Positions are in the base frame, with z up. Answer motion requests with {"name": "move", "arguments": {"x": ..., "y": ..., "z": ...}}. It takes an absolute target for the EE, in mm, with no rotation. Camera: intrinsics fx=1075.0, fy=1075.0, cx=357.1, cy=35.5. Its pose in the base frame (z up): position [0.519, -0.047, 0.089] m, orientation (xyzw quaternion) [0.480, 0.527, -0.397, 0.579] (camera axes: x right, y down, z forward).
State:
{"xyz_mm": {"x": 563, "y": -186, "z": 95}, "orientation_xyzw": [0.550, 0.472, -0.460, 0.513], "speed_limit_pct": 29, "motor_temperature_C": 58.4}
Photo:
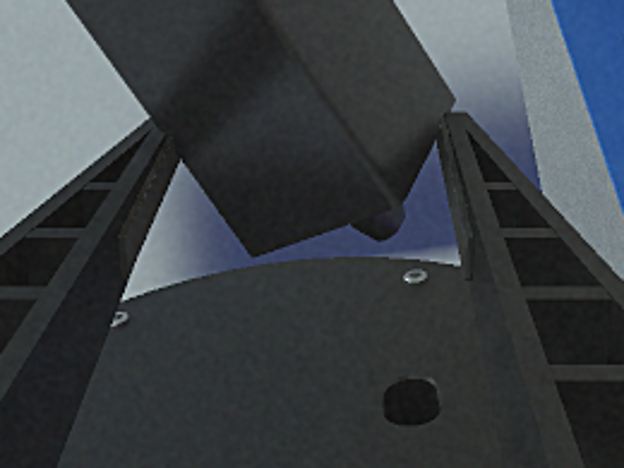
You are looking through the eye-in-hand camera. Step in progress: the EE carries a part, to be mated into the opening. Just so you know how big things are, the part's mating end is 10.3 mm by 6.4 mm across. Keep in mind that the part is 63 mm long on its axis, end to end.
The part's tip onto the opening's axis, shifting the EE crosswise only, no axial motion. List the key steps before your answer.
Now at {"x": 563, "y": -186, "z": 95}
Move by {"x": 0, "y": -1, "z": 0}
x: 563 + 0 = 563
y: -186 - 1 = -187
z: 95 + 0 = 95
Answer: {"name": "move", "arguments": {"x": 563, "y": -187, "z": 95}}
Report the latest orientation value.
[0.550, 0.472, -0.460, 0.513]
